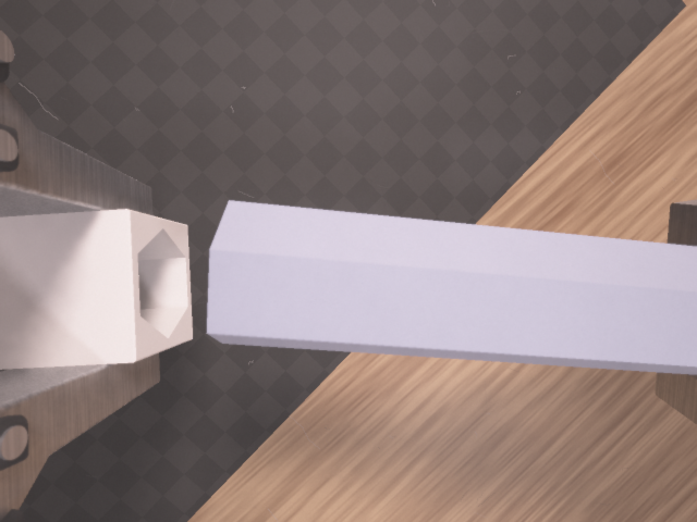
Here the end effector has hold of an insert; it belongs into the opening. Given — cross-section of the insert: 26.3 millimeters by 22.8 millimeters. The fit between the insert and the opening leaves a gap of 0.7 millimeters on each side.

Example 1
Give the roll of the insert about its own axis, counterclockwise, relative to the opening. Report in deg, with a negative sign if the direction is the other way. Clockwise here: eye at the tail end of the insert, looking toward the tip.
+13.1
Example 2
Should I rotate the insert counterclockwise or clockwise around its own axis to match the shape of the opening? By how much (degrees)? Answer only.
13.1° clockwise
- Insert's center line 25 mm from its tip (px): [364, 285]
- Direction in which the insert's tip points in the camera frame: [-0.99, -0.09, -0.09]
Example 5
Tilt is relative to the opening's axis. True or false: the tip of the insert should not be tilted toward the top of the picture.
True
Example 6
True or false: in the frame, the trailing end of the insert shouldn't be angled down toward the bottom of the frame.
True
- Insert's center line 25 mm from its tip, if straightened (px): [365, 266]
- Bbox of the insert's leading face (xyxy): [207, 204, 239, 342]
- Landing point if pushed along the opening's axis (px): [85, 282]
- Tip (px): [225, 274]
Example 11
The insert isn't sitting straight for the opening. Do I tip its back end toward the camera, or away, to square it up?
Toward
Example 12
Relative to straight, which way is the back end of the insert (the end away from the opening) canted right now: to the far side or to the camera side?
Far side
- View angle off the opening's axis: 63.3°
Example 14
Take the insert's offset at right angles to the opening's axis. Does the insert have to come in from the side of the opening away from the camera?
No
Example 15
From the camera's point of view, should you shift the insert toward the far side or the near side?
The far side
